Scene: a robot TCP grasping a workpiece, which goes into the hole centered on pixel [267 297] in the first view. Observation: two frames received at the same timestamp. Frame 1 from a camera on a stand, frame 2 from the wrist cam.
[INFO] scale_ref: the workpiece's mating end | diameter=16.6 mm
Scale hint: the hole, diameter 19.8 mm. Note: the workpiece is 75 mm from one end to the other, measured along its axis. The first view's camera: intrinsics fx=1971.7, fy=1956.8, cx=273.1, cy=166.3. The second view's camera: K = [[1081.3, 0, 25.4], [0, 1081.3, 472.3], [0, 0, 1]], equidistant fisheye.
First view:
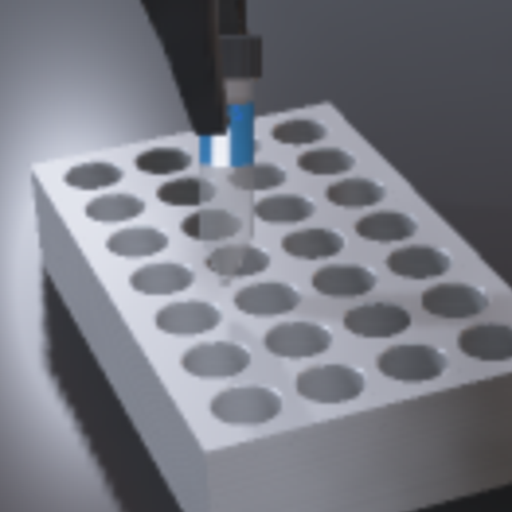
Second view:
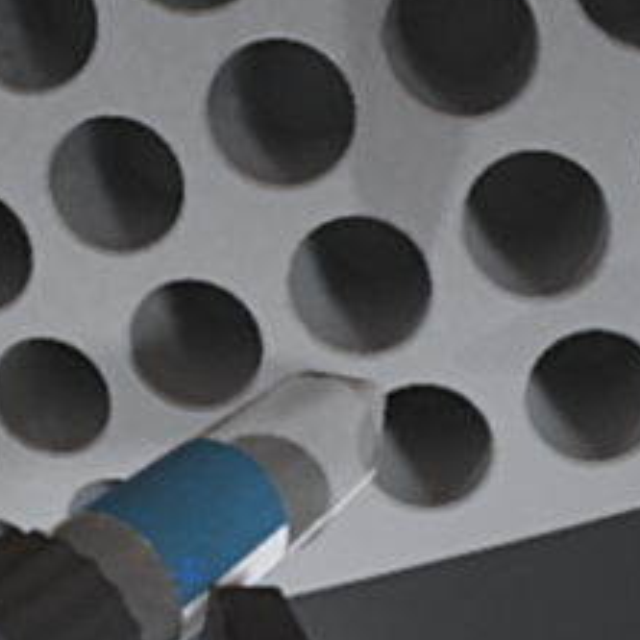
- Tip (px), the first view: (225, 283)
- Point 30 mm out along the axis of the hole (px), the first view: (262, 212)
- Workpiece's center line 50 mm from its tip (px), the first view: (226, 120)
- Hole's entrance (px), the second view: (358, 287)
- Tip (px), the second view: (371, 394)
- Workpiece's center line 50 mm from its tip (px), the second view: (147, 565)
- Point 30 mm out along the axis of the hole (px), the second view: (328, 379)
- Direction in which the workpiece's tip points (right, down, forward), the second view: [0.67, -0.39, 0.63]
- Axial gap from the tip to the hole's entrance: 0.71 cm
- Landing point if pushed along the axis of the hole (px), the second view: (376, 372)
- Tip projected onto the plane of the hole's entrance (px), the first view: (227, 303)
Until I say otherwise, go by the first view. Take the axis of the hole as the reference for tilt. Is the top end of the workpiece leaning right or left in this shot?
Right.
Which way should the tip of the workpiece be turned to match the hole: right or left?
Right
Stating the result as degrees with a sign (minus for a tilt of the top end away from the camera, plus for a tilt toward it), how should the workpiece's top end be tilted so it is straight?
+19°
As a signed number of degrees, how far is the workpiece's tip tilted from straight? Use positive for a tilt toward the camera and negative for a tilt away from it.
+19°
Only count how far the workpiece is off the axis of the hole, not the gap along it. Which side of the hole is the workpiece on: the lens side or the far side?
the lens side
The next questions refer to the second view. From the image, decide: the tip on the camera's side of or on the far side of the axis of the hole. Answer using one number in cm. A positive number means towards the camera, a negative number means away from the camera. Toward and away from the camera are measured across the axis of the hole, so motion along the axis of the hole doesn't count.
-1.13
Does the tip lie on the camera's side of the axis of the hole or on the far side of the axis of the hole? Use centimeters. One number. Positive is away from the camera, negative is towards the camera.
+1.13
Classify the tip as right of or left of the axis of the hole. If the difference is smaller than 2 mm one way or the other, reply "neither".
Right
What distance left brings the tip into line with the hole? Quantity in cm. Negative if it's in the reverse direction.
+0.54
